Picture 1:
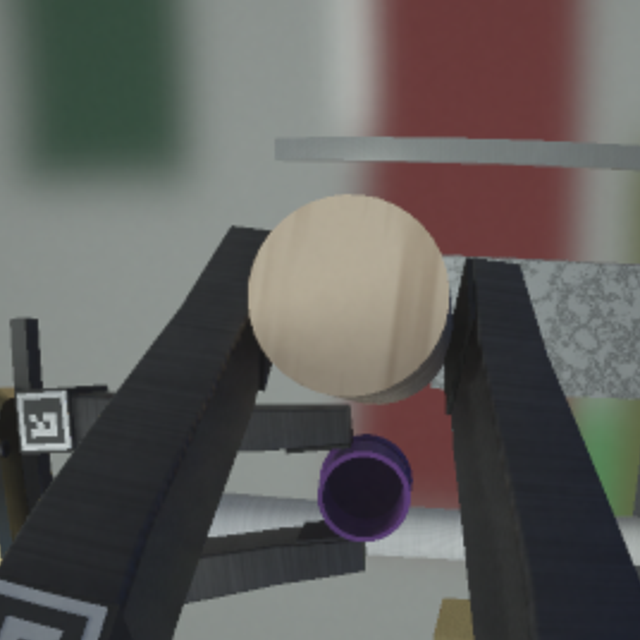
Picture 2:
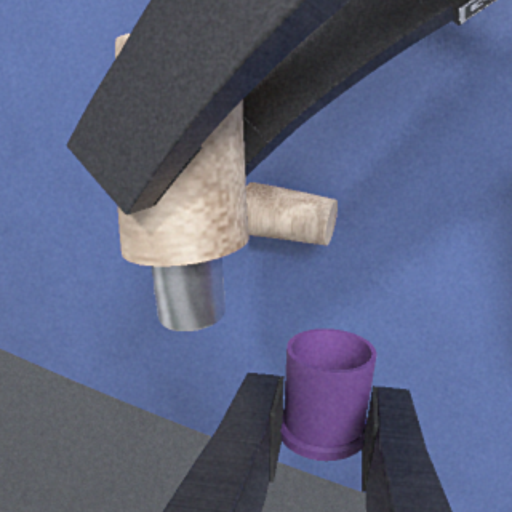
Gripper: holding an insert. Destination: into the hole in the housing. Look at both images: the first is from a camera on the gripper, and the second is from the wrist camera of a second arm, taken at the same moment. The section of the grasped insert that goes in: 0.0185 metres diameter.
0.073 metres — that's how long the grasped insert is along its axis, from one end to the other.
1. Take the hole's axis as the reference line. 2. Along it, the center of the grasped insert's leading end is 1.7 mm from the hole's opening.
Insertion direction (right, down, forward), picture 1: [-0.04, 0.10, 0.99]
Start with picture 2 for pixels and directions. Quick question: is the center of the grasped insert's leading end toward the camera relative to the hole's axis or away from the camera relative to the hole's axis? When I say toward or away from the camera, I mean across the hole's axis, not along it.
Away
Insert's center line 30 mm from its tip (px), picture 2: (182, 207)
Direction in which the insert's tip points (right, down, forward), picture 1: [0.03, 0.13, 0.99]
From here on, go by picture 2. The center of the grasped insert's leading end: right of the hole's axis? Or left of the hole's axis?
Left
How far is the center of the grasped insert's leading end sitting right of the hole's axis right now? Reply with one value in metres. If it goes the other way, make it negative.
-0.0365
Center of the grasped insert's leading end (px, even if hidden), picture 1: (382, 333)
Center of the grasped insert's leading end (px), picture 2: (192, 314)
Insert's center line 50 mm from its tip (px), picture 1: (362, 311)
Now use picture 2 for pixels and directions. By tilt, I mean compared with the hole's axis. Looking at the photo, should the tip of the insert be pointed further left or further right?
It should be pointed further left.
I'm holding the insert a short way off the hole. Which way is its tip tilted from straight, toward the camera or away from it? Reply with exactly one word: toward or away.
away
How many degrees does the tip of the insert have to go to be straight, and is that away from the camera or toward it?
3°, toward the camera
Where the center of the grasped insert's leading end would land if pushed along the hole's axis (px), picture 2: (192, 320)
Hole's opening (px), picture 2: (332, 348)
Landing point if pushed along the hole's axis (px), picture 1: (382, 333)
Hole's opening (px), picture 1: (363, 497)
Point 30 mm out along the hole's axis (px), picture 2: (345, 231)
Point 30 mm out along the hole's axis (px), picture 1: (360, 525)
